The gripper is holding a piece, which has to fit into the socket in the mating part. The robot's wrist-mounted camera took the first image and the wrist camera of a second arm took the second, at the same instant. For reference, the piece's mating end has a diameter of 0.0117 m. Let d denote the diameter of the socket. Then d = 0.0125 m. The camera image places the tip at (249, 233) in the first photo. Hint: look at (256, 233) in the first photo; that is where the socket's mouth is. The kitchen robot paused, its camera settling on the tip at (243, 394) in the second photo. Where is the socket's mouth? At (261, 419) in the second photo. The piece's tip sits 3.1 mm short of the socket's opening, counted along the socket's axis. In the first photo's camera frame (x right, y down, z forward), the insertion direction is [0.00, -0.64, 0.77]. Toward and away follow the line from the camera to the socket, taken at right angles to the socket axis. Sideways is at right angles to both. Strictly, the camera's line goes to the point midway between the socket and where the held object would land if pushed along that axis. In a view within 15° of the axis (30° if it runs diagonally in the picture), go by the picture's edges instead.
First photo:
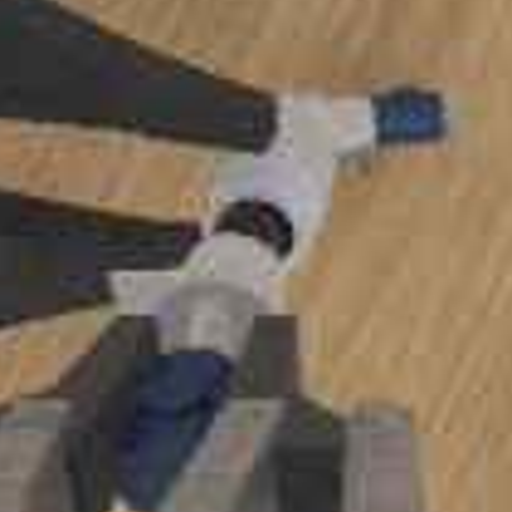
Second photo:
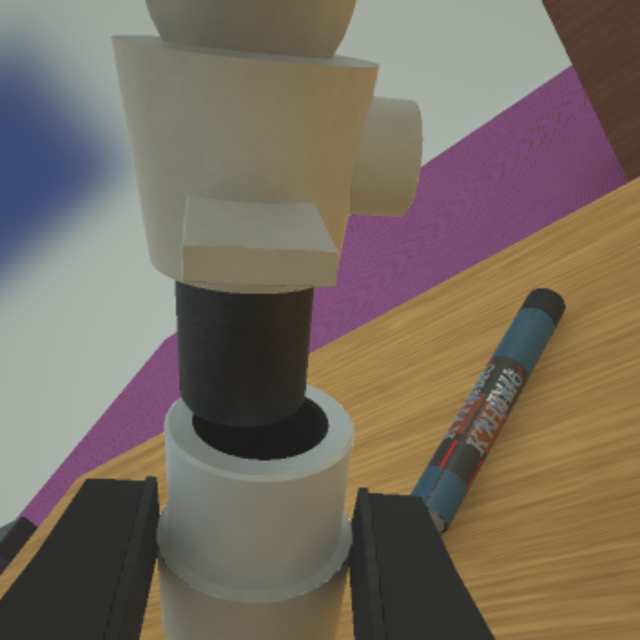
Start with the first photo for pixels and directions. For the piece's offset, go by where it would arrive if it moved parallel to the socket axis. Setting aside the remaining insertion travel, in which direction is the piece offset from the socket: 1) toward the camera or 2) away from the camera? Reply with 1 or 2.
1
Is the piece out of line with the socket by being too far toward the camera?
Yes
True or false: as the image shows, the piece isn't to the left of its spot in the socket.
False
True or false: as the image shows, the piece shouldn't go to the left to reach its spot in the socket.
True
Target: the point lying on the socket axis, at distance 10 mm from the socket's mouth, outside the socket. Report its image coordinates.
(246, 265)
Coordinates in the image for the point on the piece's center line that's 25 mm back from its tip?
(222, 319)
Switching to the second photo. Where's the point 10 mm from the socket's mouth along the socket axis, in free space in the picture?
(265, 326)
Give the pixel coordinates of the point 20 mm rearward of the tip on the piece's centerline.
(247, 170)
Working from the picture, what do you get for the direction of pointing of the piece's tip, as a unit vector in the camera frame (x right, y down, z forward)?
[-0.10, 0.83, 0.55]
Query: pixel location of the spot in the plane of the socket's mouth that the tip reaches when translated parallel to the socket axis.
(242, 421)
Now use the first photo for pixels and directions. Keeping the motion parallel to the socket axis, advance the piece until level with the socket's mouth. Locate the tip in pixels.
(252, 224)
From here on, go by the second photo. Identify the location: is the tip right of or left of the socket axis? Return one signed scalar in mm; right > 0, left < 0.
-1.8
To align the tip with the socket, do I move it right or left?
right
